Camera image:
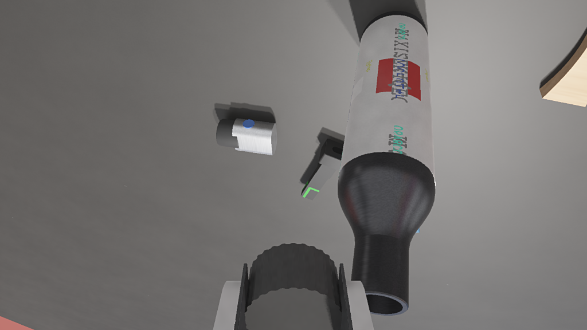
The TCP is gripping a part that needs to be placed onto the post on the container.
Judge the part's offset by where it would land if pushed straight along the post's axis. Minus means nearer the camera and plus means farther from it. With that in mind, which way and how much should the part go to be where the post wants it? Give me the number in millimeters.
+18.3 mm
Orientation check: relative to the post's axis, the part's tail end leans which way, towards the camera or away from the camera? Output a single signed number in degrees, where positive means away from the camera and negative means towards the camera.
-18
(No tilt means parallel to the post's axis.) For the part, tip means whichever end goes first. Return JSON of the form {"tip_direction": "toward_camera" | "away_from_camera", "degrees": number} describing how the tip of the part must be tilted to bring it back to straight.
{"tip_direction": "toward_camera", "degrees": 18}
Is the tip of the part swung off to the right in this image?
No.
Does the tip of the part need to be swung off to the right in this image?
Yes.
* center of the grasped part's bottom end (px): (293, 275)
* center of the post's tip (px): (378, 304)
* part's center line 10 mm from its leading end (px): (293, 312)
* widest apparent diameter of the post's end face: 60 px
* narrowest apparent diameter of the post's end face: 22 px
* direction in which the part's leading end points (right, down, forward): [0.00, -0.53, 0.85]
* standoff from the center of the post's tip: 3.8 mm
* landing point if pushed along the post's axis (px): (296, 259)
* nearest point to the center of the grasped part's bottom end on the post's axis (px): (377, 319)
